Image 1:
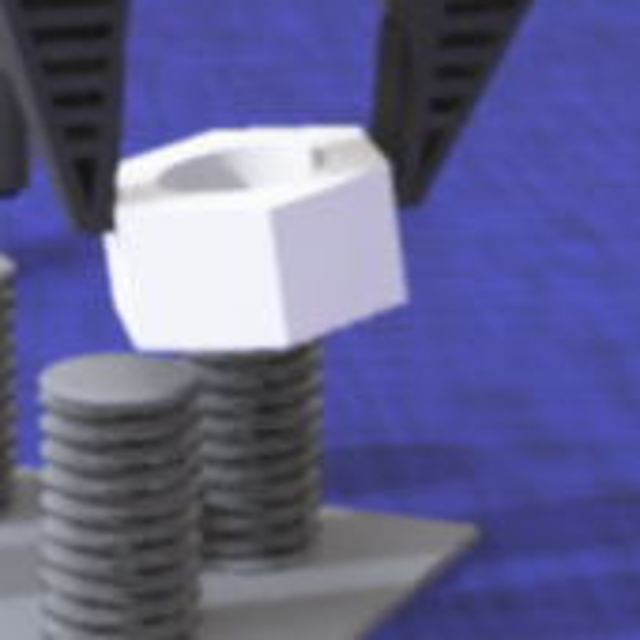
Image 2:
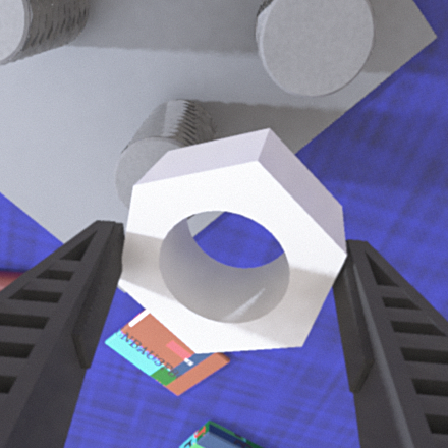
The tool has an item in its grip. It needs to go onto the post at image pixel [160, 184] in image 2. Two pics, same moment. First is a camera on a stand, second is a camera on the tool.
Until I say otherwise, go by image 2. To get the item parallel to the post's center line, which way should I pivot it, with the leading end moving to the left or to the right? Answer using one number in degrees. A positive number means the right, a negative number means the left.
-9
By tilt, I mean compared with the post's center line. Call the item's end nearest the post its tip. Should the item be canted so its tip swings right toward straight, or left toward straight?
Left
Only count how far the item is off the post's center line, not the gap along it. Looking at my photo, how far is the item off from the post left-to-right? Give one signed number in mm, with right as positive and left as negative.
+16.6 mm
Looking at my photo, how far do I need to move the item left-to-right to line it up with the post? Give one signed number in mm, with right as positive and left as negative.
-16.6 mm
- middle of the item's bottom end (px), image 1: (259, 304)
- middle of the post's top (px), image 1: (121, 374)
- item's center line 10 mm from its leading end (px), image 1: (248, 225)
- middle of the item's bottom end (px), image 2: (240, 221)
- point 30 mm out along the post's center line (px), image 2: (124, 267)
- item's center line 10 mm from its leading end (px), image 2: (230, 248)
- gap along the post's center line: 7.8 mm
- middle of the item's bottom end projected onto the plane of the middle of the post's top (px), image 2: (240, 203)
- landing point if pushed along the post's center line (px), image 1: (259, 368)
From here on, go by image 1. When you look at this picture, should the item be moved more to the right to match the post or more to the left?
left
